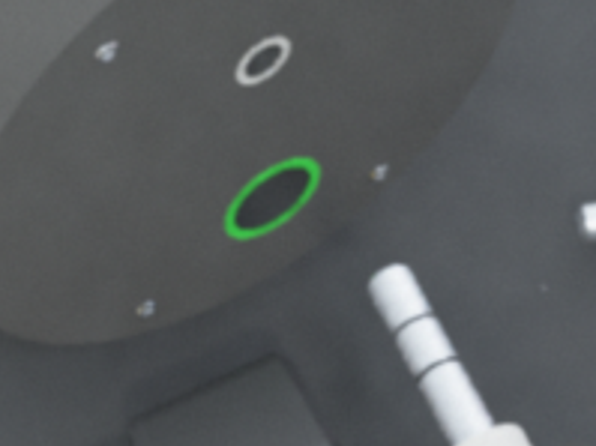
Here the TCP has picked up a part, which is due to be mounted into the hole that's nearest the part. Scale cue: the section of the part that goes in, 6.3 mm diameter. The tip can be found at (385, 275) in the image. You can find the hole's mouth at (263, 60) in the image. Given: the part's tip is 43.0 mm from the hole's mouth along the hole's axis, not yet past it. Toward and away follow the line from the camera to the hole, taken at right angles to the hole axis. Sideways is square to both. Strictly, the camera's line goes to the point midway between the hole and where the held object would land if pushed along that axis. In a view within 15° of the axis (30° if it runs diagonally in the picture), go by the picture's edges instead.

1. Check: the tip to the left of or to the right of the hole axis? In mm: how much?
5.3 mm left
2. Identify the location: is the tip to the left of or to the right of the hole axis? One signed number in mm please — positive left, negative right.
5.3
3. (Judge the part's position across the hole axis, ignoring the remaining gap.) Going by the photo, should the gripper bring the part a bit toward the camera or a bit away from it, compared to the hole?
A bit away from the camera, 8.0 mm.
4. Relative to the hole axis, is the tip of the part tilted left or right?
right
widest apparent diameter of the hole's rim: 47 px
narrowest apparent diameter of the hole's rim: 23 px
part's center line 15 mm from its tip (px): (432, 361)
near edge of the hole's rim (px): (256, 51)
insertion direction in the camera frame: [-0.54, -0.72, 0.43]
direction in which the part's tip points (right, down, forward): [-0.40, -0.79, 0.46]
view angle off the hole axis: 61°
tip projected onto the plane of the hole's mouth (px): (218, 62)
